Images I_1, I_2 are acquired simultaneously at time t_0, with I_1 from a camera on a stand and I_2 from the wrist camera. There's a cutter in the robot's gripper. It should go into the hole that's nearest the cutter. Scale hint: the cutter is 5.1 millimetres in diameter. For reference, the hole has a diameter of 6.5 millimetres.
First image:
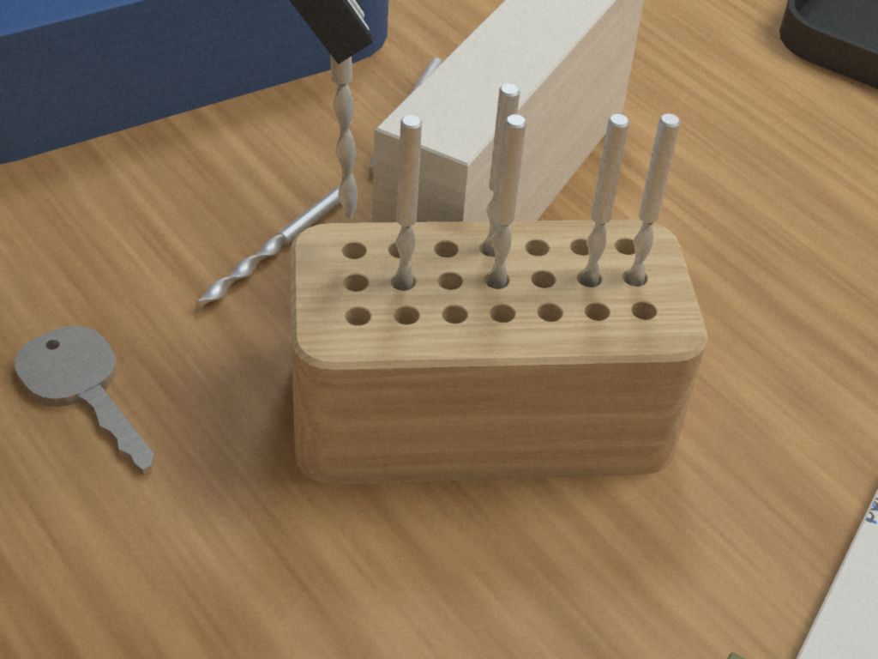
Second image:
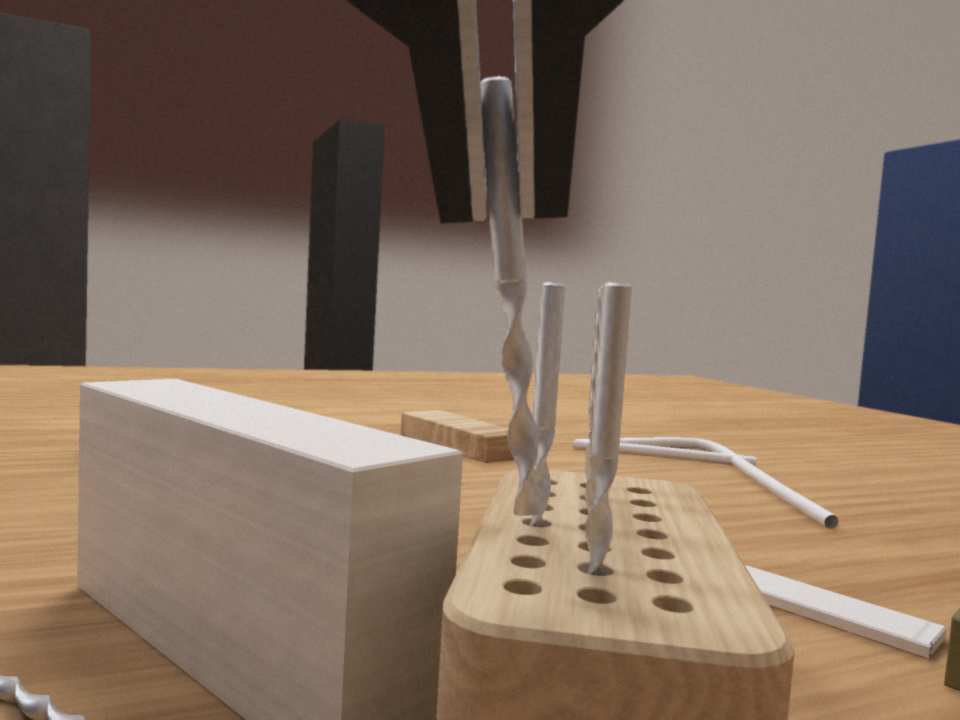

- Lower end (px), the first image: (348, 213)
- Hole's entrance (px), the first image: (354, 250)
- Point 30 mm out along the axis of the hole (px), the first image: (355, 161)
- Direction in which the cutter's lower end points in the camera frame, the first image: [0.00, 0.79, 0.61]
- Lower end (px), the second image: (529, 513)
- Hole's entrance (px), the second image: (522, 586)
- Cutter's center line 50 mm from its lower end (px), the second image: (504, 205)
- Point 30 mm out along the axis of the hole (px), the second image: (534, 410)
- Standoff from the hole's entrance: 13 mm
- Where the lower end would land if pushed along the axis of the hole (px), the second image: (523, 590)
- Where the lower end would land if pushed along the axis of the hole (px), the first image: (348, 250)

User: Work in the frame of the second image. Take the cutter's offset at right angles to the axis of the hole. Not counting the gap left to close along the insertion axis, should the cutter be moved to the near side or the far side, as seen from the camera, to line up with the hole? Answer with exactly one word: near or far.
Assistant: far

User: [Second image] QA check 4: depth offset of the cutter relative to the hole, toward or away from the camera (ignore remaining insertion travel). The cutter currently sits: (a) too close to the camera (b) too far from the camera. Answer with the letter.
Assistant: a

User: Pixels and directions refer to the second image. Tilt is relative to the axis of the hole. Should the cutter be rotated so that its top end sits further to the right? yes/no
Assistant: yes

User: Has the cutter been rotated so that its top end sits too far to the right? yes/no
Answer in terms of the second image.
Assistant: no

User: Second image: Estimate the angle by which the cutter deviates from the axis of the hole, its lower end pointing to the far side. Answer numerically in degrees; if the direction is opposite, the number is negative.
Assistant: +2

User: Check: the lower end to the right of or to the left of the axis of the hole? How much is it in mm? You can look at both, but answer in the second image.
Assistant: 0 mm

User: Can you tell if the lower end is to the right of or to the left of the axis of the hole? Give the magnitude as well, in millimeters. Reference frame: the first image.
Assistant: Left, 1 mm

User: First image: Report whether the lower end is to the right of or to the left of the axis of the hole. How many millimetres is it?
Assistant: Left, 1 mm
